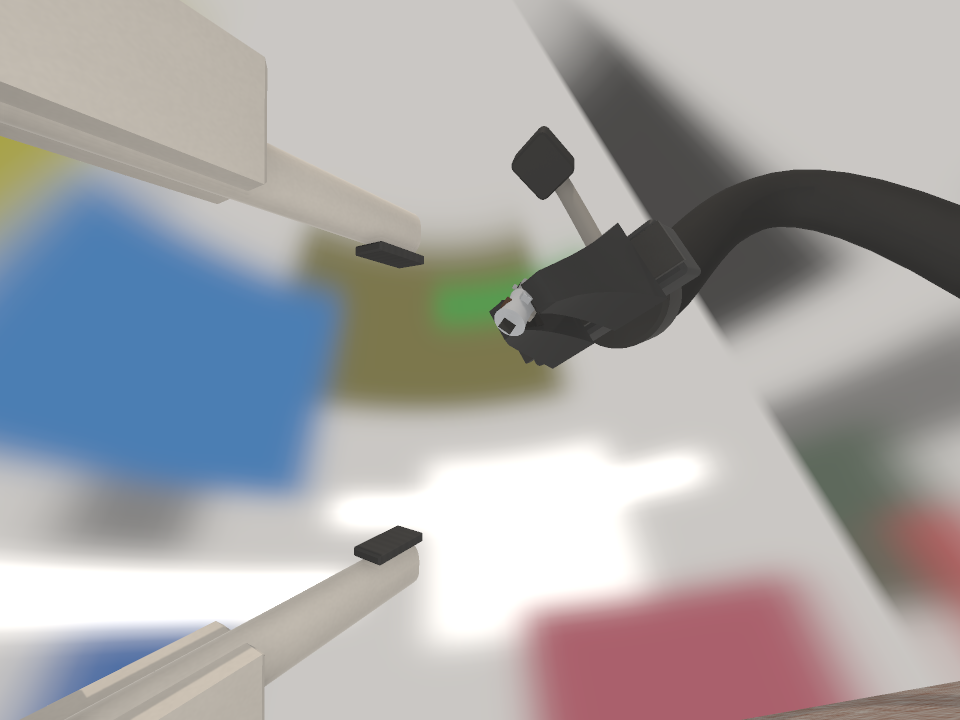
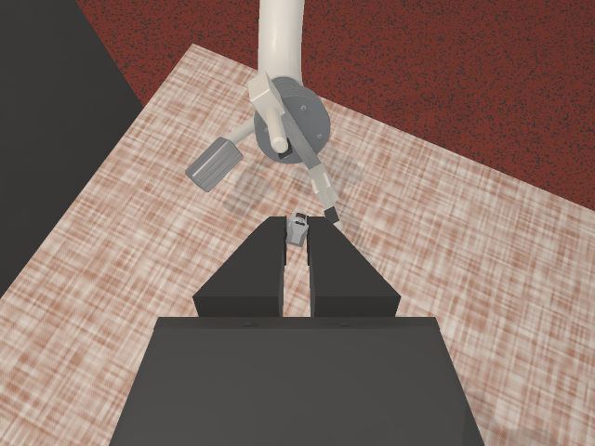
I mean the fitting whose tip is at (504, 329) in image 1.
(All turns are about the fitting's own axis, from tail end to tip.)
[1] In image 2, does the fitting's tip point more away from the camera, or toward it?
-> away
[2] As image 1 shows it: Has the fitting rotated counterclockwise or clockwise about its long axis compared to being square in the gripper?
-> counterclockwise
